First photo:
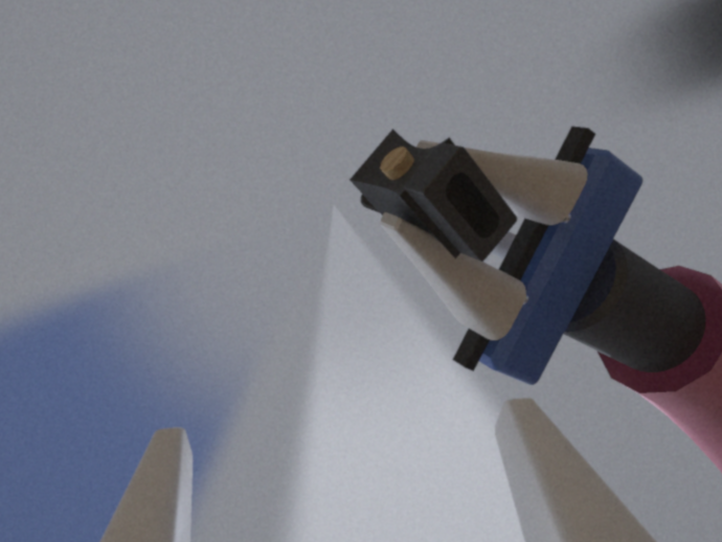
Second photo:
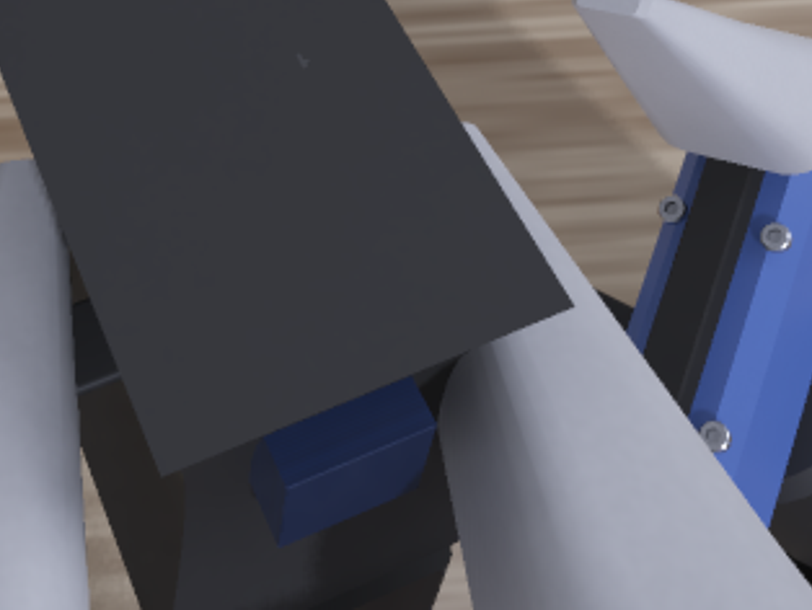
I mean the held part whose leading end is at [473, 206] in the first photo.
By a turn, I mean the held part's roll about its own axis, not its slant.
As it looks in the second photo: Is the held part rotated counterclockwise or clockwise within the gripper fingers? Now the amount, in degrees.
counterclockwise, 17°
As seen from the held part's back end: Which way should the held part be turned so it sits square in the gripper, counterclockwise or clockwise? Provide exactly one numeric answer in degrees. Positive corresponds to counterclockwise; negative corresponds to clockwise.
-17
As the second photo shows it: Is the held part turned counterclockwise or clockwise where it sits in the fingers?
counterclockwise
